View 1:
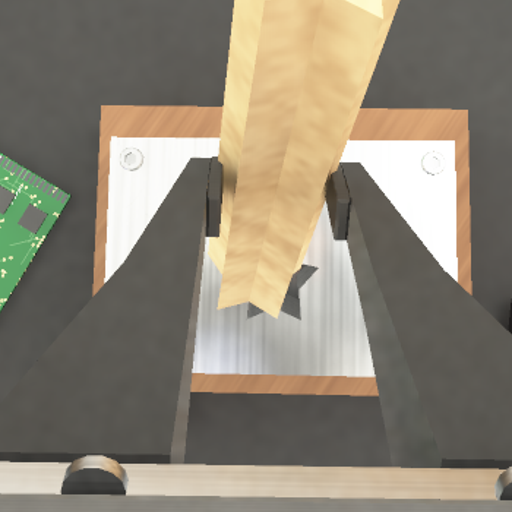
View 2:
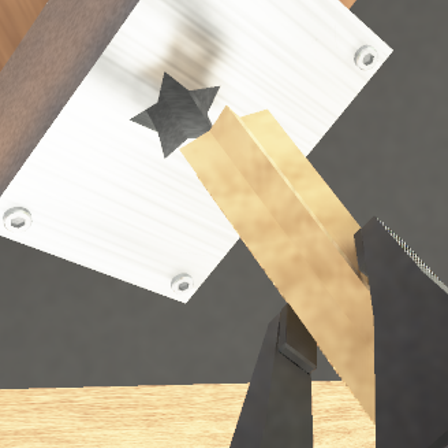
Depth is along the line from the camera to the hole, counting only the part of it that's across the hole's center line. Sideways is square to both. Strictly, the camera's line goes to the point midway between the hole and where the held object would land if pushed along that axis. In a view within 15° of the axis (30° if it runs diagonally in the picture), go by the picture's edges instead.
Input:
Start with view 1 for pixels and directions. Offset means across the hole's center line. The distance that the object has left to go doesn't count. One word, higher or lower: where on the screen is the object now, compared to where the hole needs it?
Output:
higher
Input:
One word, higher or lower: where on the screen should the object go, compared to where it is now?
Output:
lower
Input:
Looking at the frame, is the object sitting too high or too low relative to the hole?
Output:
Too high
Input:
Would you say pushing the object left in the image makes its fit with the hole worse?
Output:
Yes
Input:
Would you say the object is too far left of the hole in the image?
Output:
Yes
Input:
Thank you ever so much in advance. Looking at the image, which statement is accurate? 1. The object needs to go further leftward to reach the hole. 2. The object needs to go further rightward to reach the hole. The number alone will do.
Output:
2
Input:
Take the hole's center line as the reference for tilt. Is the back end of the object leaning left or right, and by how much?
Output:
Right, 8°
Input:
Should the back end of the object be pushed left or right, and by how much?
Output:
Left, 8°
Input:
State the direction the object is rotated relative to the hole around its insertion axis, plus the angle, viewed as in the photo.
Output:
clockwise, 7°
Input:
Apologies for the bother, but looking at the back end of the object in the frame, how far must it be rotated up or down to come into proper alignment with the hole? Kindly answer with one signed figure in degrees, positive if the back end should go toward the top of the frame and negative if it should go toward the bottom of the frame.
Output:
-26°
